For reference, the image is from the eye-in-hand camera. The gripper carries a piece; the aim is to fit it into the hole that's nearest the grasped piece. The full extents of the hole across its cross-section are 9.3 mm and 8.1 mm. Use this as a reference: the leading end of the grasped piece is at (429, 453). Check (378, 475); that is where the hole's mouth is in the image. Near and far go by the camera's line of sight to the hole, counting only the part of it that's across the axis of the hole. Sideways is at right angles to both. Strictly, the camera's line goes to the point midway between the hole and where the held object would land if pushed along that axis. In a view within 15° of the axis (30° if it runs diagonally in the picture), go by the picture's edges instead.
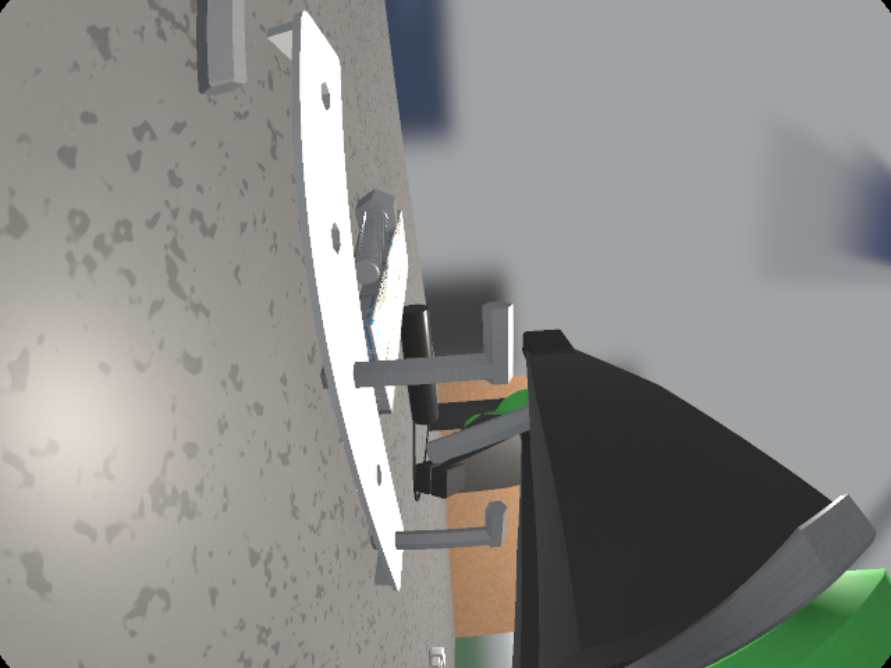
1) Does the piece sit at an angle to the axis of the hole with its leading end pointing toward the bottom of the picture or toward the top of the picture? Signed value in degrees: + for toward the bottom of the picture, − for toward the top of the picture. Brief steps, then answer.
Leading end at (429, 453)
30 mm back along its center line: (508, 425)
If it were straight, that would be at (511, 446)
The difference has a component of 20.5 px toward the top of the picture
At about 2.73 px/mm, that's 20.5 / 2.73 = 7.5 mm
Its back end leans asin(7.5 / 30) = 14° that way, so its leading end points toward the bottom of the picture
Answer: 14

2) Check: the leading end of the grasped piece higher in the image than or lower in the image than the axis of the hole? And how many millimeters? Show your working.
Leading end at (429, 453), hole at (378, 475)
Gap along the axis ≈ 19.1 mm
Pushed straight in, it lands at (377, 455)
Its miss has a component of 19.8 px toward the top of the picture
Scale that way ≈ 2.67 px/mm
Offset = 19.8 / 2.67 = 7.4 mm
Answer: 7.4 mm higher

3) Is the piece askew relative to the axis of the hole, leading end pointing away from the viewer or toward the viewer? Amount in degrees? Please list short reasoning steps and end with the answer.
If it were straight, the piece would be seen about 86° from end-on
It's seen about 77° from end-on
Its back end leans 86 - 77 = 9° toward the viewer, so its leading end points away from the viewer
Answer: 9° away
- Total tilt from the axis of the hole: 17°
